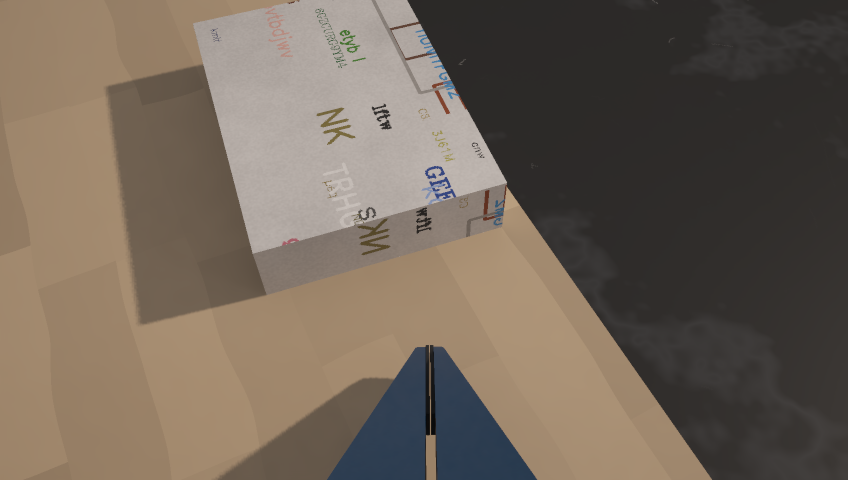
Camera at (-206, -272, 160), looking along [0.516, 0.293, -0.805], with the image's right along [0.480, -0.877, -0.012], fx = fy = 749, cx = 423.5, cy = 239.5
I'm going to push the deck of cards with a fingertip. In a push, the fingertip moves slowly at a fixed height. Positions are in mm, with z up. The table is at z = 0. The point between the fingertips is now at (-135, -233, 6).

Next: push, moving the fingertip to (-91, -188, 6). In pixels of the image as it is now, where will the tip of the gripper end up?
(362, 160)

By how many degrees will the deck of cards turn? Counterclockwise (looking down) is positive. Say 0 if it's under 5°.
0
